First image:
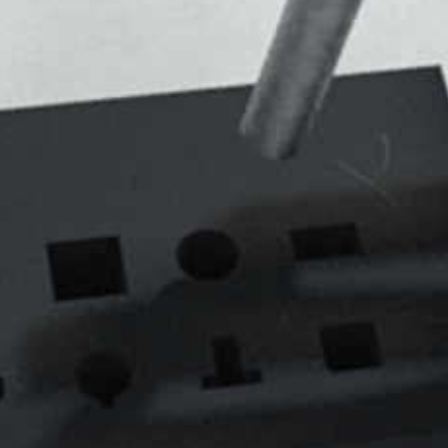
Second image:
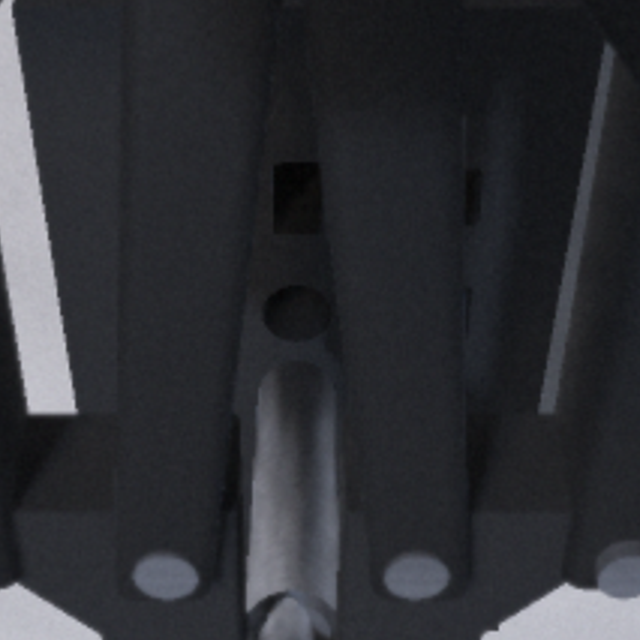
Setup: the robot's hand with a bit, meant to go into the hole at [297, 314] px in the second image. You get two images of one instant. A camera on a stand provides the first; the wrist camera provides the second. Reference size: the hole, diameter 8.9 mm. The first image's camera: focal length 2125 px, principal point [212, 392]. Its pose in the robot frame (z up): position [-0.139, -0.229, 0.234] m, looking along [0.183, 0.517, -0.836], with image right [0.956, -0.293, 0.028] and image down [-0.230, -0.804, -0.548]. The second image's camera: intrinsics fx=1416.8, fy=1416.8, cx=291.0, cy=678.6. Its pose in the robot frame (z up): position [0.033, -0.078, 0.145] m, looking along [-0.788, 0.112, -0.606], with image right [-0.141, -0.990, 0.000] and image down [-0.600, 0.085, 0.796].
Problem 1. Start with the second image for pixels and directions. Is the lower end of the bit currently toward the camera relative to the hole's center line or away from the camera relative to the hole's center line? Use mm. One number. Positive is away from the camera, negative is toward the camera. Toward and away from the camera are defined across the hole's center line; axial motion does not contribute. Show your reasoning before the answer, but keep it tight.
The second image: leading end at [296, 391], hole at [297, 314]
The first image: leading end at [271, 138], hole at [207, 255]
Let g be the gap along the axis, d the offset away from the second image's camera, and s the offset to the right in the second image
s ≈ -0.1 mm
In the second image it looks 8.5 mm out along the axis: 0.62 g + 0.78 d = 8.5
In the first image it looks 7.6 mm across the axis (right is positive): -0.98 d + 0.19 s = 7.6
Solving: g = 23.5 mm, d = -7.8 mm
=> -7.8
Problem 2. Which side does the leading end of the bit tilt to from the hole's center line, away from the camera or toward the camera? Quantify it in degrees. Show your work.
Leading end at [296, 391]
30 mm back along its center line: [293, 545]
If it were straight, that would be at [297, 594]
The difference has a component of 43.6 px toward the camera
At about 6.8 px/mm, that's 43.6 / 6.8 = 6.4 mm
Its tail end leans asin(6.4 / 30) = 12° that way, so its leading end points away from the camera
=> away, 12°
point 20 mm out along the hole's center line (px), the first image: [211, 162]
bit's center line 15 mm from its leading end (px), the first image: [302, 57]
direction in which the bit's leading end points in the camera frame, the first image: [-0.24, 0.57, 0.79]
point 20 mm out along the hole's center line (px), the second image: [297, 422]
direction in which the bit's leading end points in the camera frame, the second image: [0.01, -0.65, 0.76]
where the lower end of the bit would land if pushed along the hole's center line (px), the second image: [296, 263]
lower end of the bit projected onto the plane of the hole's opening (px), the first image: [262, 248]
